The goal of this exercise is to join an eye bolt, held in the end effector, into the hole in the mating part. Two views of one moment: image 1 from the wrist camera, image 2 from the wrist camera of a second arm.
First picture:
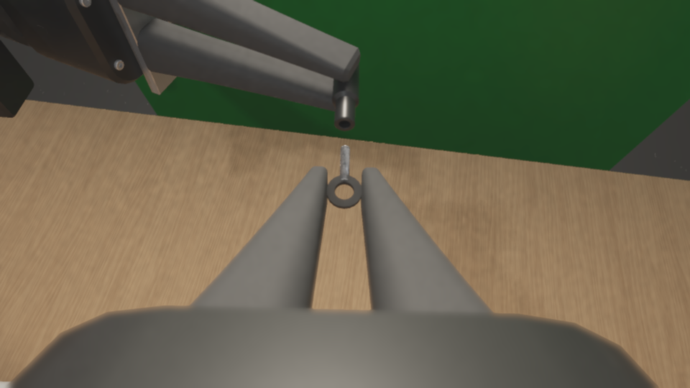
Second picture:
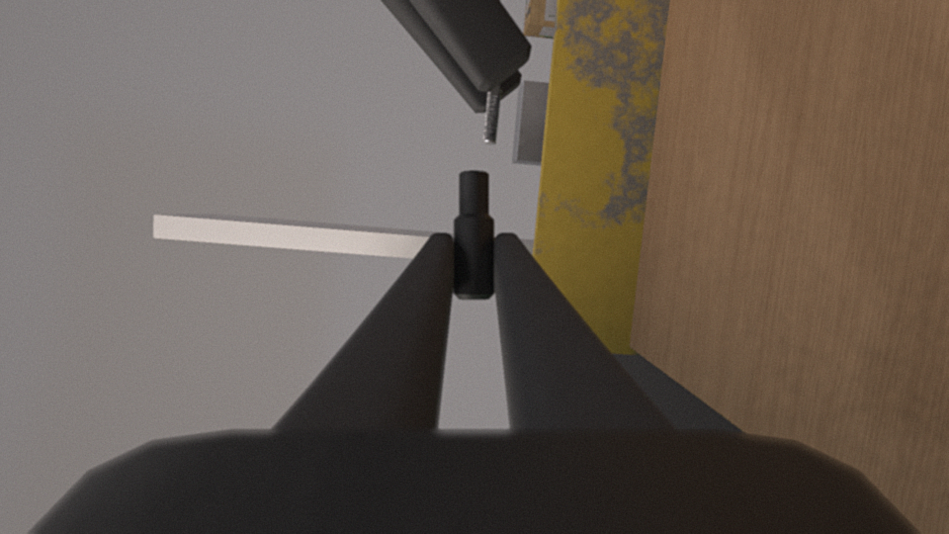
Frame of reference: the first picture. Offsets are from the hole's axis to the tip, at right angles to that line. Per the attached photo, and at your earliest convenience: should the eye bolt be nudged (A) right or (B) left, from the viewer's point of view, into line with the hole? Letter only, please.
B
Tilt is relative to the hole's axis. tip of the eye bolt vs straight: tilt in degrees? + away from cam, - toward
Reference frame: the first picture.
-6°
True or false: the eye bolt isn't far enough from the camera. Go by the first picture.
False
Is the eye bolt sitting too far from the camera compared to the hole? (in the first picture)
Yes
